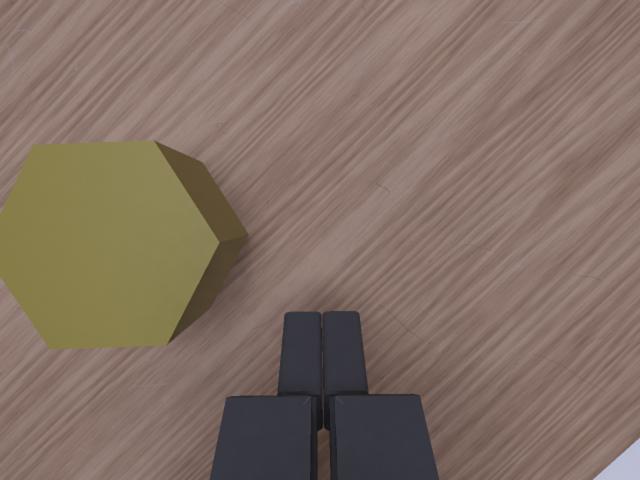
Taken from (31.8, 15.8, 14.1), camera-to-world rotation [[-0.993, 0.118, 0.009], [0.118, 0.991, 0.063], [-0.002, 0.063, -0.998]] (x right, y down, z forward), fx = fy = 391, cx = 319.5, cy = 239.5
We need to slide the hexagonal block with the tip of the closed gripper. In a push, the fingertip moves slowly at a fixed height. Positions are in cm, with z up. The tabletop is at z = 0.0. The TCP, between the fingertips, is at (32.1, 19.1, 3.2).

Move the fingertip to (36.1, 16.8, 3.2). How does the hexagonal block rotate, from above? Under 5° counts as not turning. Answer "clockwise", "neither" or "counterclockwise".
neither
